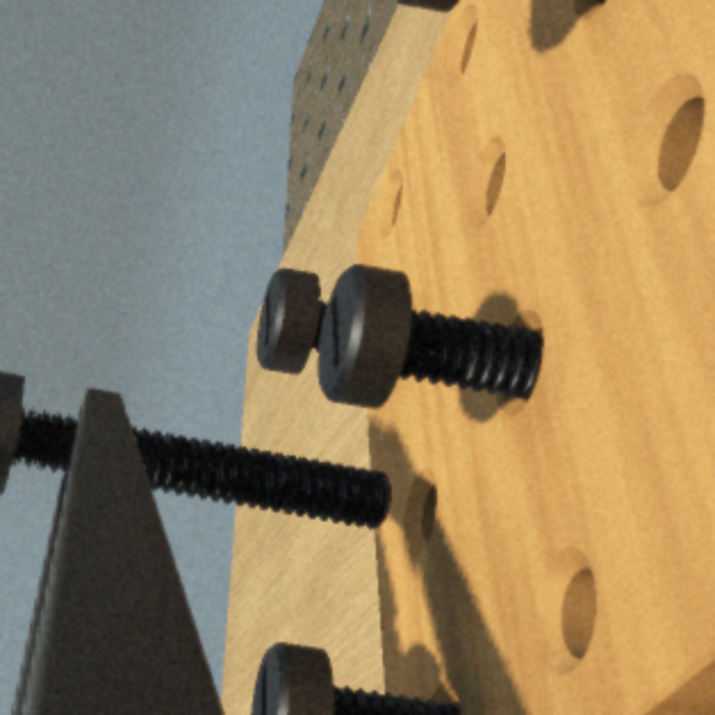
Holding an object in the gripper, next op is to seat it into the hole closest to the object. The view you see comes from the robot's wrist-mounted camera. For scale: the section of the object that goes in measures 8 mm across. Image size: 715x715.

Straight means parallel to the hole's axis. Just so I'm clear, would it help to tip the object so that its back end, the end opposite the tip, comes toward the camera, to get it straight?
No
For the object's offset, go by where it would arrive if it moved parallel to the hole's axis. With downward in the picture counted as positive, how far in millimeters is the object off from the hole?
-0.6 mm
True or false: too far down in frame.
False
